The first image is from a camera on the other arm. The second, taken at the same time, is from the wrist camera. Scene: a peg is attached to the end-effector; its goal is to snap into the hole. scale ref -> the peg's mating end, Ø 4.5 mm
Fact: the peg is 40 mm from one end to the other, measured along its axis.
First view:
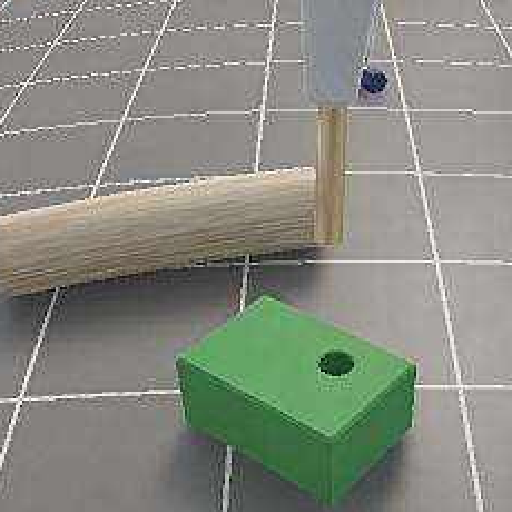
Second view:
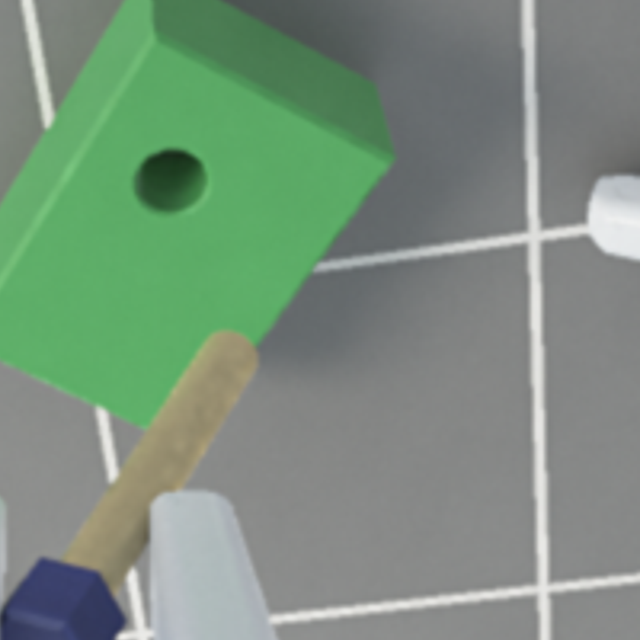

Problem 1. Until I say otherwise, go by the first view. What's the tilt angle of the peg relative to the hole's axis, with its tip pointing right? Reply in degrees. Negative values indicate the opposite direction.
-3
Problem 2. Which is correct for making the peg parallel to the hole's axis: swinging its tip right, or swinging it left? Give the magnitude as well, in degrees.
Right, 3 degrees
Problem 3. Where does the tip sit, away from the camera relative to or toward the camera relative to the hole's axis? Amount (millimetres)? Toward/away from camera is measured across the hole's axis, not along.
Toward, 4 mm
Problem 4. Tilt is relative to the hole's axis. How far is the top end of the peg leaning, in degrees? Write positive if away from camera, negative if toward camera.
+22°
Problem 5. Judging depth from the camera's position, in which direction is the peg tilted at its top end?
Away from the camera's position
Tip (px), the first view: (328, 241)
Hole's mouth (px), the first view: (336, 363)
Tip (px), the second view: (230, 355)
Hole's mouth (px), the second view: (172, 182)
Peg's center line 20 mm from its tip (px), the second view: (141, 495)
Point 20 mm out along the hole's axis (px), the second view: (180, 295)
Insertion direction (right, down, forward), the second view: [0.06, -0.60, 0.80]
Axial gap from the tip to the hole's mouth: 28 mm
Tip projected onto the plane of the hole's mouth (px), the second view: (212, 189)
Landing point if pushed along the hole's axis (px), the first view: (329, 375)
